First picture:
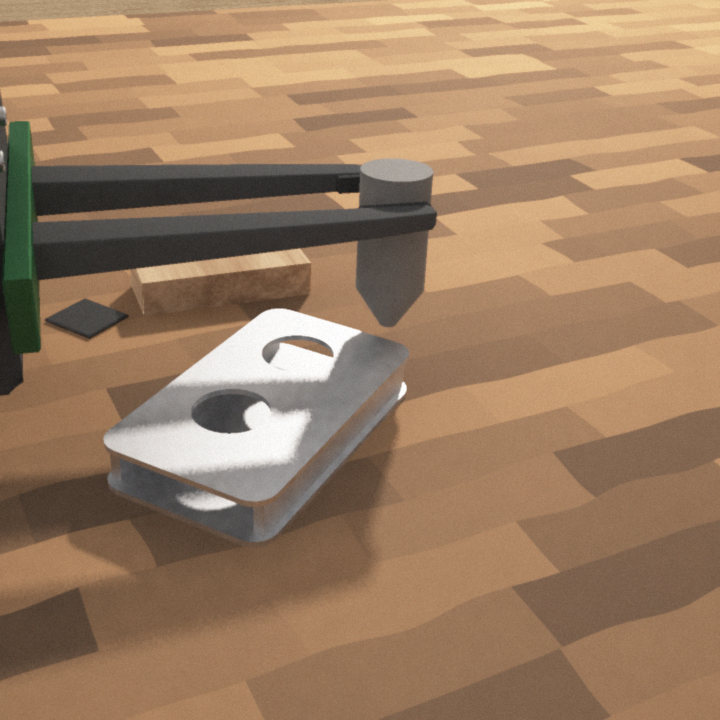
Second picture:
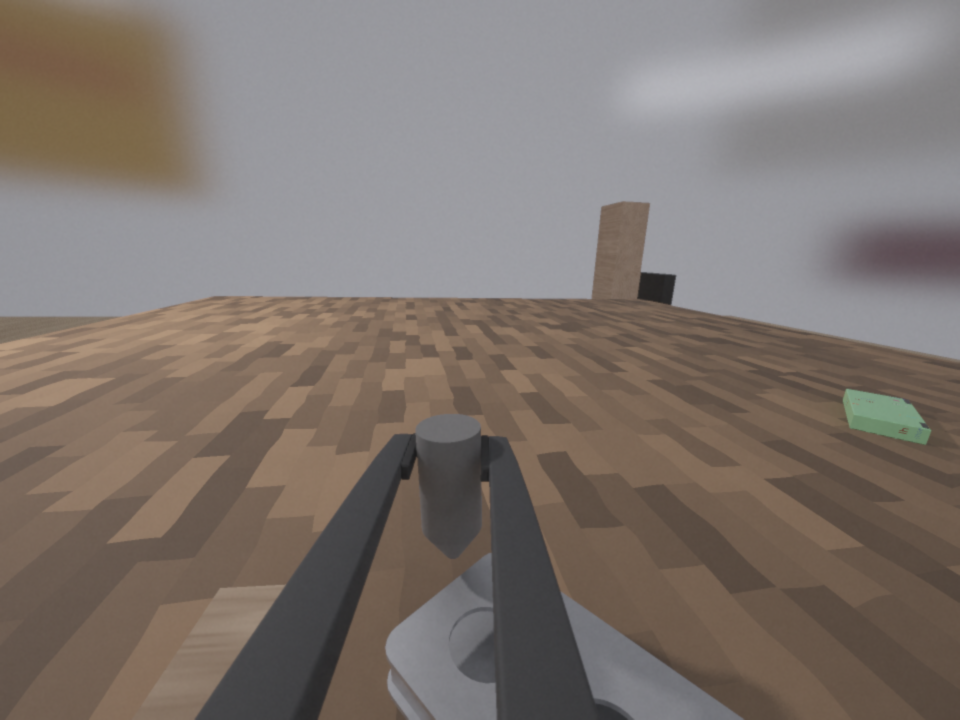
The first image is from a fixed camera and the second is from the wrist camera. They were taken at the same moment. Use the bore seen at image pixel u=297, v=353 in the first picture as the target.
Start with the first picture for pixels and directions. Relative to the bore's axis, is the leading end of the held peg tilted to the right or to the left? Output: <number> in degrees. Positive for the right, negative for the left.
1
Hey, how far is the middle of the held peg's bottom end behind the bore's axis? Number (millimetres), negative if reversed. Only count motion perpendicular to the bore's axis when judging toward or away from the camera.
19.7
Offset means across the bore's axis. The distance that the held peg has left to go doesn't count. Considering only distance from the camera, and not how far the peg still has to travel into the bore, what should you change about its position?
Move it closer to the camera
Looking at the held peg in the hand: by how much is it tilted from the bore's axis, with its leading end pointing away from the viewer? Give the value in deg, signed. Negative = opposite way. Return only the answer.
-2
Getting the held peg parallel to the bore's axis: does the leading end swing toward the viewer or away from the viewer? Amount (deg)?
Away, 2°
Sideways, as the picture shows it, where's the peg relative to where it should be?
Too far right
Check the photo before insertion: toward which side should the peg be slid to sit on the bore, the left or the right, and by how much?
The left, 26.2 mm
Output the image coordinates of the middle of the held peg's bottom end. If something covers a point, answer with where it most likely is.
(387, 323)
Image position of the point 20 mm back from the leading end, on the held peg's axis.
(391, 263)
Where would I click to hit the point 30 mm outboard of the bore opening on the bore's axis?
(299, 258)
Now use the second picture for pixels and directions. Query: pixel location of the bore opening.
(487, 641)
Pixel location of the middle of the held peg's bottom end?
(453, 553)
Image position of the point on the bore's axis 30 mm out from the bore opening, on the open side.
(491, 550)
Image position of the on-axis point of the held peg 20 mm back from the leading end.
(451, 504)
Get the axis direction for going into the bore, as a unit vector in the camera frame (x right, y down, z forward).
[-0.03, 0.96, 0.27]
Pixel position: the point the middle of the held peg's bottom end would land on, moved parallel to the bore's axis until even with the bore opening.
(453, 554)
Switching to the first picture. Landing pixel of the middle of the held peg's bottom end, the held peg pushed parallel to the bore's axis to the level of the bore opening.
(387, 324)
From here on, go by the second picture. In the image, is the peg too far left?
Yes
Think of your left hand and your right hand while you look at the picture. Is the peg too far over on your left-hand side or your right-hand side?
It's too far over on the left-hand side.
